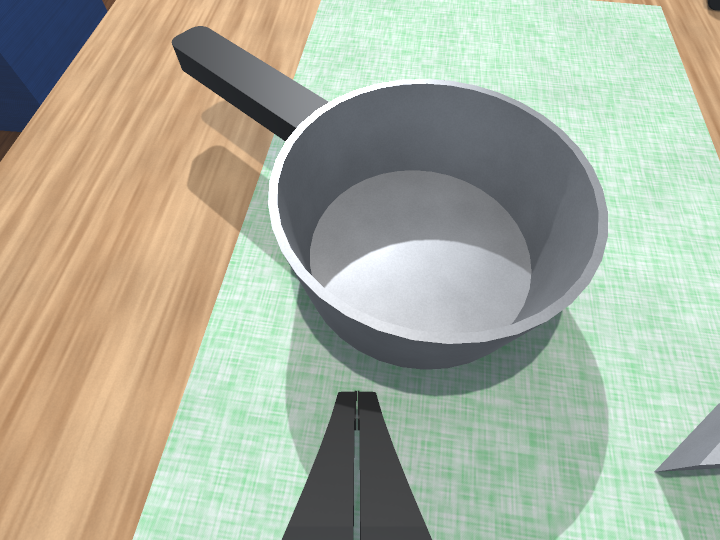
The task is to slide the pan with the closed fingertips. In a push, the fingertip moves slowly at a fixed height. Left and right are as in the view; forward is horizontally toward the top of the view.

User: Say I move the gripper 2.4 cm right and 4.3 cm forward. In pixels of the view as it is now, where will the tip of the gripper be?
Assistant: [413, 292]

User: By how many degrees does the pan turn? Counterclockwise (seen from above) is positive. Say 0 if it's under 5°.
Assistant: 10

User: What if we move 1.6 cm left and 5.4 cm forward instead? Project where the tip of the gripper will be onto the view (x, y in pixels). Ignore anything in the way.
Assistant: [321, 270]

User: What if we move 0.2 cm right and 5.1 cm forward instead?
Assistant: [361, 275]
